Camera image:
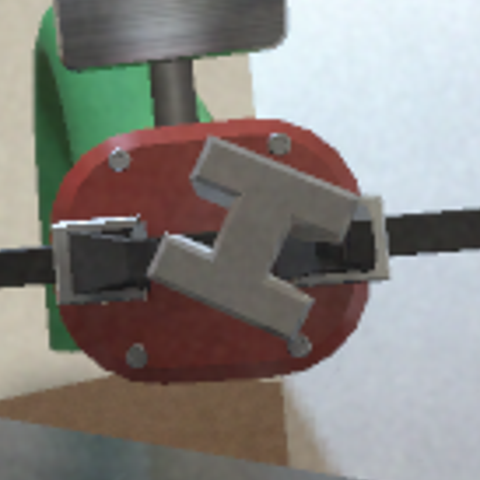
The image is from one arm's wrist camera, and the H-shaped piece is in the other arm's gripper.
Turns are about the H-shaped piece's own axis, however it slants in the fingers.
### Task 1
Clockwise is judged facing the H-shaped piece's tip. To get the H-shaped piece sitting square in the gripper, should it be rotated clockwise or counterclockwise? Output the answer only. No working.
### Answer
Counterclockwise

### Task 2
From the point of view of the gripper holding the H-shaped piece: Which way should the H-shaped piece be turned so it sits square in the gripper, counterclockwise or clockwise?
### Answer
Clockwise
